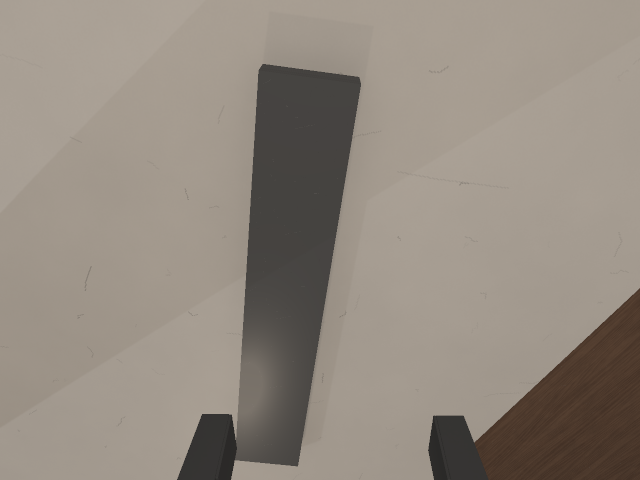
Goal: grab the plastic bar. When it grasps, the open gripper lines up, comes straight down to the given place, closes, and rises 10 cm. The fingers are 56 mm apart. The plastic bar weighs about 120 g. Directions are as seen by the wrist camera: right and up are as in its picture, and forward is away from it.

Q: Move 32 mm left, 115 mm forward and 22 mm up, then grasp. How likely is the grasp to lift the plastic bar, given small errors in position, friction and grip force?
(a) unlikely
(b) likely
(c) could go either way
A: a

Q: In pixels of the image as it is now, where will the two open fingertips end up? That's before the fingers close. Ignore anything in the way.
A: (212, 303) and (318, 304)

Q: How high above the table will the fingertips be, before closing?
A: 8 mm
